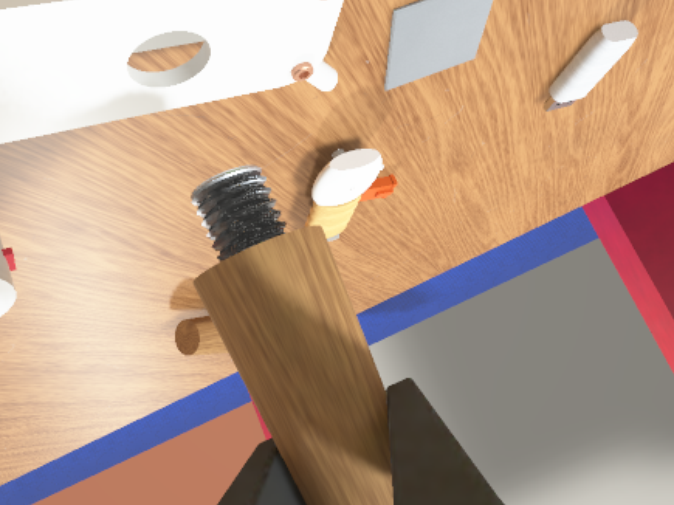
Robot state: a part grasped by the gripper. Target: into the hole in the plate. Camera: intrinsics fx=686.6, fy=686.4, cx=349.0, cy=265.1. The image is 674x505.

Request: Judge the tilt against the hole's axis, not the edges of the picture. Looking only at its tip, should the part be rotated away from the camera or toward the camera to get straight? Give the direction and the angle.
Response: Away from the camera, 11.0°

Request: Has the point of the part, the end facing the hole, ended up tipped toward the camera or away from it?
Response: Toward the camera

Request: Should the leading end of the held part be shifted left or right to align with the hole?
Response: Left

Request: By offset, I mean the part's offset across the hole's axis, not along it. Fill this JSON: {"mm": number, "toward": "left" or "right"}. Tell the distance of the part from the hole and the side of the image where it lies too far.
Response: {"mm": 1.5, "toward": "right"}

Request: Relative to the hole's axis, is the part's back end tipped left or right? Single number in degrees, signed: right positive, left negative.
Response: 2.7

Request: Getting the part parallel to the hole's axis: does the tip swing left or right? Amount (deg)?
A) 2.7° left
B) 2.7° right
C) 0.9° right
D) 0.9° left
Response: B

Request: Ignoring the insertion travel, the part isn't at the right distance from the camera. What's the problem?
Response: It's too far from the camera.

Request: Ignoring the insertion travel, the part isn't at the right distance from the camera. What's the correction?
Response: Bring it closer to the camera.

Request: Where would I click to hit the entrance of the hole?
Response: (169, 60)

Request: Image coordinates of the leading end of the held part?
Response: (225, 181)

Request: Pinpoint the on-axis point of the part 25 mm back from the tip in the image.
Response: (275, 293)

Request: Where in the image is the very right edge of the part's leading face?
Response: (258, 167)

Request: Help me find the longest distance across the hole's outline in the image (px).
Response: 86

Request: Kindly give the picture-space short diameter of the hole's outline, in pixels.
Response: 53

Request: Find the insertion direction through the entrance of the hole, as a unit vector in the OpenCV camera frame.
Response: [-0.38, -0.88, 0.26]

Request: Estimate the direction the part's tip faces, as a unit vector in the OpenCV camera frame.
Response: [-0.42, -0.91, 0.07]

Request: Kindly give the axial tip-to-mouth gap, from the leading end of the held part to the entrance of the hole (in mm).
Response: 26.4

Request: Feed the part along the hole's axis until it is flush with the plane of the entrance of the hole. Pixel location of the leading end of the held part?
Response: (183, 76)
